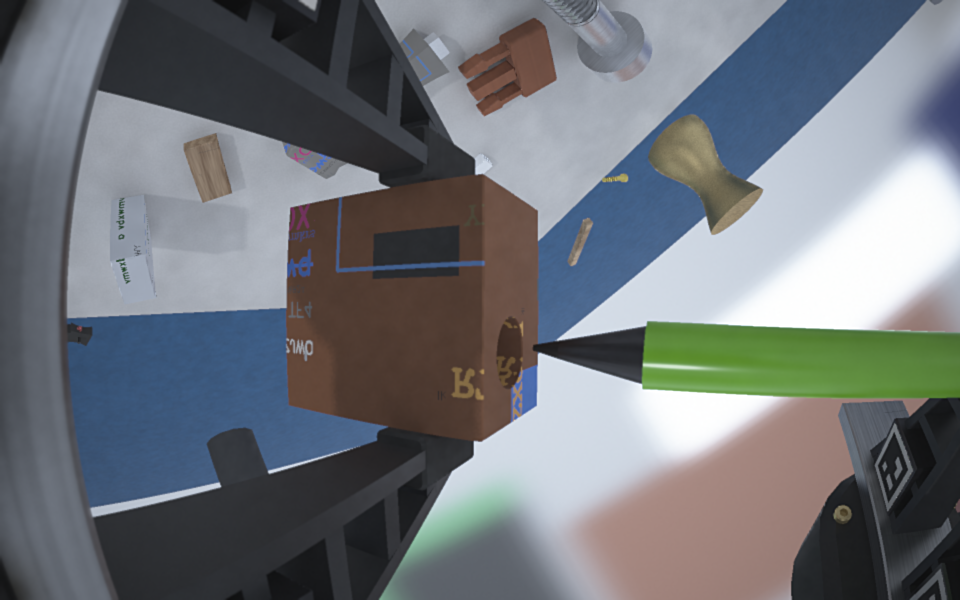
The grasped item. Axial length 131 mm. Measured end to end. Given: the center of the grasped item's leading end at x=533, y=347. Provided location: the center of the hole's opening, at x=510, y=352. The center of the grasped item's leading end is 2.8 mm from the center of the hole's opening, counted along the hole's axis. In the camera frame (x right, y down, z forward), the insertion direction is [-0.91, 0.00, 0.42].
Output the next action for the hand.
Tilt the grasped item's back end 2 degrees toward the top of the picture, pivoting on its leading end. Move the grasped item 0.9 mm toward the bottom of the picture and 1.6 mm toward the viewer. Then slide it straight in.
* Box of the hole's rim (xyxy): [496, 316, 523, 389]
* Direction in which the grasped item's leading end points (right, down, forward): [-0.91, -0.04, 0.42]
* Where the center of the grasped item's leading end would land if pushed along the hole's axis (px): x=515, y=347
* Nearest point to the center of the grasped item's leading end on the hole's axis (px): x=529, y=353
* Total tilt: 2 degrees
